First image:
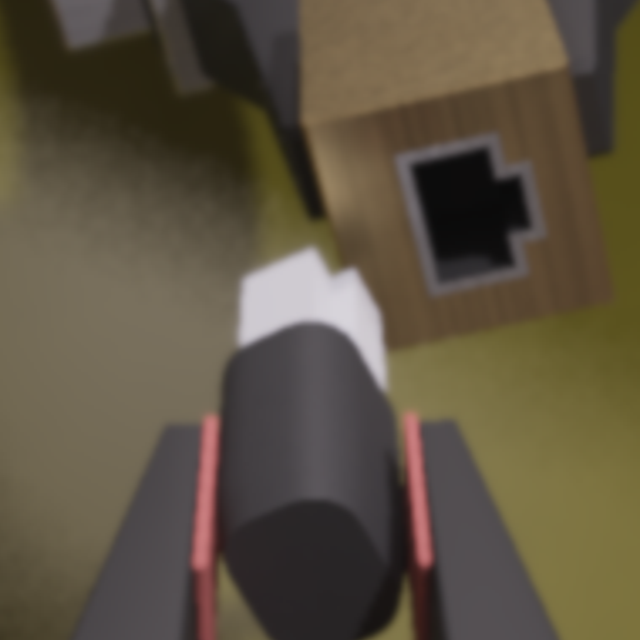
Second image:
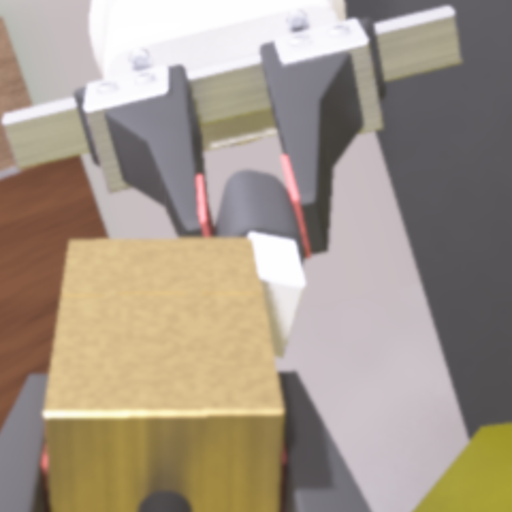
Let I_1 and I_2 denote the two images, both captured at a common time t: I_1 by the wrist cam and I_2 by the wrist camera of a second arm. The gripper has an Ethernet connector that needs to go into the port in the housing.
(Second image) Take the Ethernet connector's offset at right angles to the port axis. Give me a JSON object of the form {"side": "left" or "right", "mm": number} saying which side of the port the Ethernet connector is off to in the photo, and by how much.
{"side": "right", "mm": 14.4}
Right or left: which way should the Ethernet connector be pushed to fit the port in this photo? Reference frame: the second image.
It should be pushed to the left.
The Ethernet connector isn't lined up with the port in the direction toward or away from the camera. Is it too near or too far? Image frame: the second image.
Too far
